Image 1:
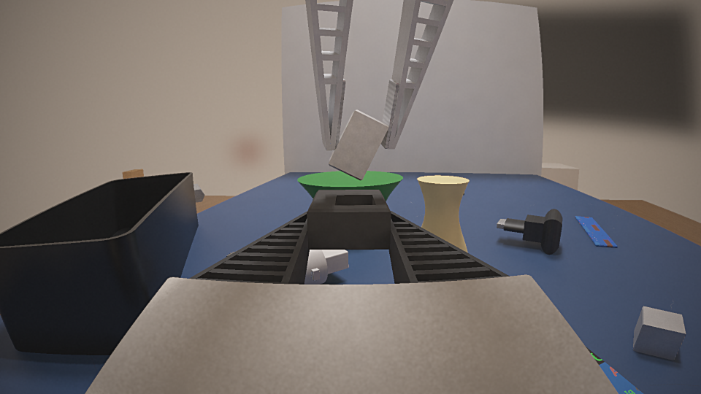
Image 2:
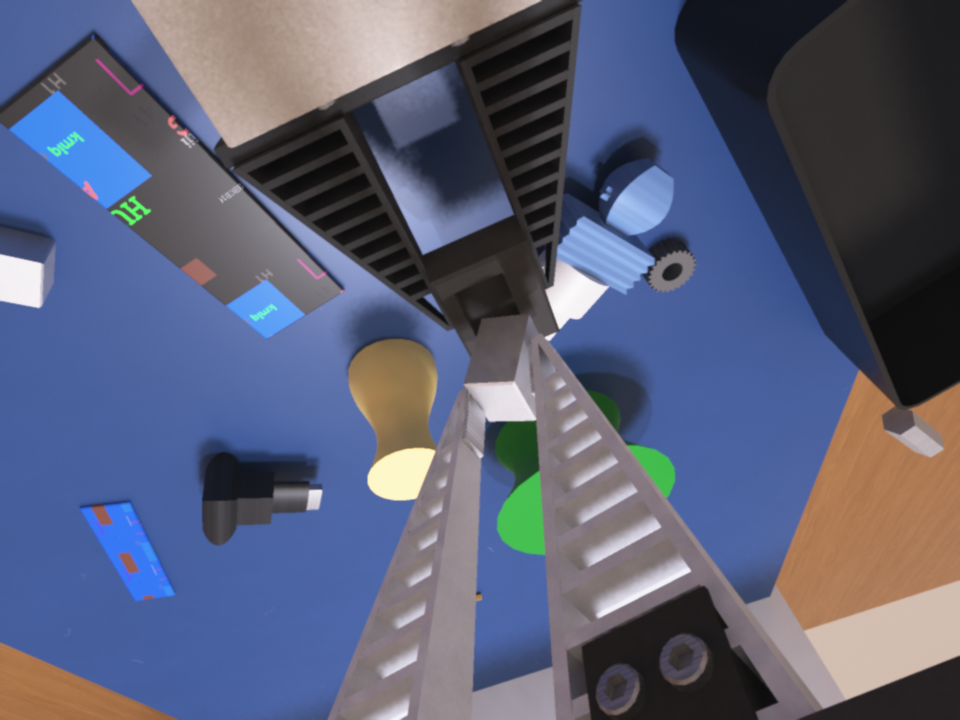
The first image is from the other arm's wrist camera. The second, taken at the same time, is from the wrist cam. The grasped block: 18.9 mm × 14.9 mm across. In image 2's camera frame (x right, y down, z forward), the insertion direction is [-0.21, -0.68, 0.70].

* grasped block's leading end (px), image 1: [344, 170]
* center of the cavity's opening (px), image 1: [354, 199]
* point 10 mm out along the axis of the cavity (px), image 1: [354, 175]
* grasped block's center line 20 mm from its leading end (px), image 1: [365, 128]
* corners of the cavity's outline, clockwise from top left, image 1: [336, 195], [372, 194], [376, 205], [334, 205]
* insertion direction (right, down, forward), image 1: [0.01, 0.98, 0.21]
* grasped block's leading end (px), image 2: [516, 335]
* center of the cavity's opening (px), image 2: [488, 306]
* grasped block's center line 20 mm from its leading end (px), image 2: [503, 390]
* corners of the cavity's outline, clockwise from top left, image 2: [453, 293], [502, 272], [521, 317], [476, 337]
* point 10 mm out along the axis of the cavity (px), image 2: [496, 326]
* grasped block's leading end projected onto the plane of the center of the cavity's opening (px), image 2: [506, 311]
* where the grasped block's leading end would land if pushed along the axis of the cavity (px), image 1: [344, 197]

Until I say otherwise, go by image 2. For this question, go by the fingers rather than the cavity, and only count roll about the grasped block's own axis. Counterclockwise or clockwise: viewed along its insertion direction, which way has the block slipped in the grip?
It has slipped clockwise in the grip.

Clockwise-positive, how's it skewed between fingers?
+17°

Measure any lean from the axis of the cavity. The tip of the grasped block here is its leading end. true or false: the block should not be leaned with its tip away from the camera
false

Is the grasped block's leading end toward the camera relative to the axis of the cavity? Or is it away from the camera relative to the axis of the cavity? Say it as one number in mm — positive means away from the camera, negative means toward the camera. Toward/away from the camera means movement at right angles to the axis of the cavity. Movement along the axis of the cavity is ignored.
4.6

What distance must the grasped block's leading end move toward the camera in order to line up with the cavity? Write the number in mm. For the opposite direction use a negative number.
4.6

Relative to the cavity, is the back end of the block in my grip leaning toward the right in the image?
No

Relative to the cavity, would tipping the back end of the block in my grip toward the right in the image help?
Yes
